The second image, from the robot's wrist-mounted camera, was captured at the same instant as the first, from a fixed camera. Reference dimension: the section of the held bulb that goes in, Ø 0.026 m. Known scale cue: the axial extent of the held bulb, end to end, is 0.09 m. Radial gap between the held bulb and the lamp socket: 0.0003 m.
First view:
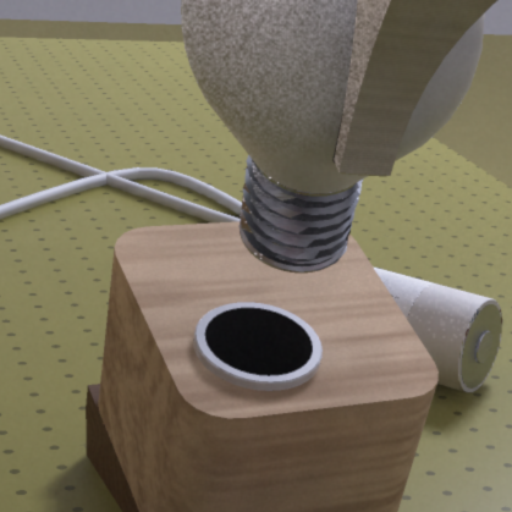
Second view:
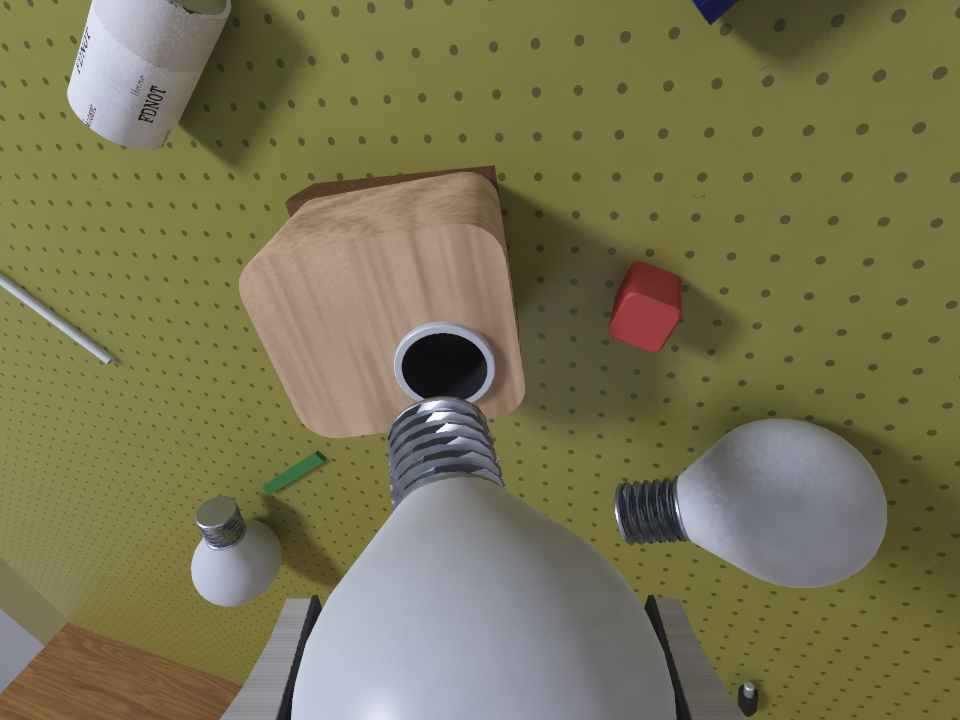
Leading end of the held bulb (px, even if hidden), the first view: (293, 235)
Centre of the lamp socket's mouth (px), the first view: (259, 340)
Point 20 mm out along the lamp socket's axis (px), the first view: (272, 274)
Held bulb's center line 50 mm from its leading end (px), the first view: (326, 61)
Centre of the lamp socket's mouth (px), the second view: (444, 369)
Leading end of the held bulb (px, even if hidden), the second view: (437, 431)
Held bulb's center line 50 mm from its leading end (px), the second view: (472, 630)
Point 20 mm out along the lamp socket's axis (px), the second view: (440, 411)
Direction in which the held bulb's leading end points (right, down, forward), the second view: [-0.19, -0.60, 0.78]
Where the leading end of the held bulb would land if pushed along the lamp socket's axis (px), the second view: (444, 361)
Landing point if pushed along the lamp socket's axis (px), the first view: (271, 341)
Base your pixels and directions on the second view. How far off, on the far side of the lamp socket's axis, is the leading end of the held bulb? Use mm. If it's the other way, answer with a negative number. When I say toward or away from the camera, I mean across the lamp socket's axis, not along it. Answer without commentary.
-3.0
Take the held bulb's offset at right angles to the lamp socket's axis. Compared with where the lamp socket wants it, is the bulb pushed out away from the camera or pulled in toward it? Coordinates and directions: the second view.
Pulled in
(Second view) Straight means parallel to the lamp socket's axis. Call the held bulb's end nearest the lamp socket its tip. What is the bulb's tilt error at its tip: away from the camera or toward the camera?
The tip is off by 2.5° toward the camera.
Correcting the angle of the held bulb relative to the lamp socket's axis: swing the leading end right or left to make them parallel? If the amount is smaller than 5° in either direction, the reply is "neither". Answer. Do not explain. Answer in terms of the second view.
Right
